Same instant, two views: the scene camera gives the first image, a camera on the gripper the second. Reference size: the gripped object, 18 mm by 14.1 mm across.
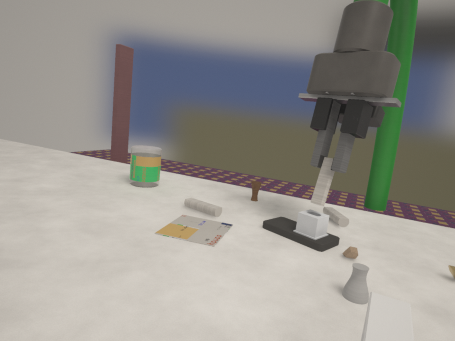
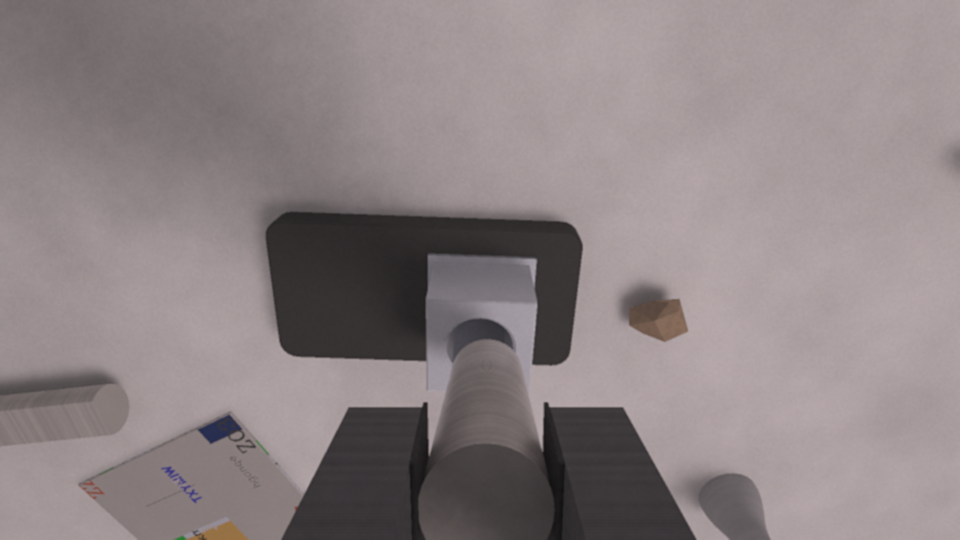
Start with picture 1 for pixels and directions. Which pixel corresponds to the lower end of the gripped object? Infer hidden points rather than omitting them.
[317, 204]

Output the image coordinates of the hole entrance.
[313, 213]

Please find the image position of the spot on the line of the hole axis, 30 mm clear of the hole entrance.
[317, 191]

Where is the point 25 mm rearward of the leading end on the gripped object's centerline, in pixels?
[322, 186]

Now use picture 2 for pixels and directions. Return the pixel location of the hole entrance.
[479, 349]

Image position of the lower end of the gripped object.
[487, 374]

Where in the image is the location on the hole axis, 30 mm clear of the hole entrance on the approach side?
[478, 421]

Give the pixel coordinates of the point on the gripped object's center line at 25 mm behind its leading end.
[486, 409]

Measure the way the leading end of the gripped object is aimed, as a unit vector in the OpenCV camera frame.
[0.02, -0.08, 1.00]

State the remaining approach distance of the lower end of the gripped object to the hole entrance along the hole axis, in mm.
13.5 mm

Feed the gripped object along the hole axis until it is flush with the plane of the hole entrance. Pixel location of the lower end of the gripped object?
[486, 346]

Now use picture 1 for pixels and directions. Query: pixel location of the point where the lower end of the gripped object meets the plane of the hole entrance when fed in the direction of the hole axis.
[315, 214]

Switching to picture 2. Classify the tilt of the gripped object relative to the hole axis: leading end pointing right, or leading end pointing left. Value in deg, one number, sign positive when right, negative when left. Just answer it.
0.5

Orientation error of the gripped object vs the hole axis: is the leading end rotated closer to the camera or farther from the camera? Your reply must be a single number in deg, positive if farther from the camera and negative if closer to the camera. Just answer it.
18.6

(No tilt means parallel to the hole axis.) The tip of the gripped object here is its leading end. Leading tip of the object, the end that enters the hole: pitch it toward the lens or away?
Toward the lens

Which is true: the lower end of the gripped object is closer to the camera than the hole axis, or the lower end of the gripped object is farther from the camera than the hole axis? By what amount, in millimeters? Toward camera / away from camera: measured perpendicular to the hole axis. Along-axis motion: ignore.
0.9 mm closer

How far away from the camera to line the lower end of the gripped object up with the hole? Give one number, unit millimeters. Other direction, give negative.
0.9

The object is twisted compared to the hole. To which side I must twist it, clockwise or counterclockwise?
Clockwise

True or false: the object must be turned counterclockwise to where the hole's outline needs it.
False

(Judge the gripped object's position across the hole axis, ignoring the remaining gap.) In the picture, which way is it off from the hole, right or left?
right

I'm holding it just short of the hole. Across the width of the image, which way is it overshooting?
To the right.

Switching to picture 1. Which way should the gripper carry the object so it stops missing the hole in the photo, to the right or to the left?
It should carry it to the left.

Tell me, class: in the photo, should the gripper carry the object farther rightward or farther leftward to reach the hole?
It should carry it farther leftward.

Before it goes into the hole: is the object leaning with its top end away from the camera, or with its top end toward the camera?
away
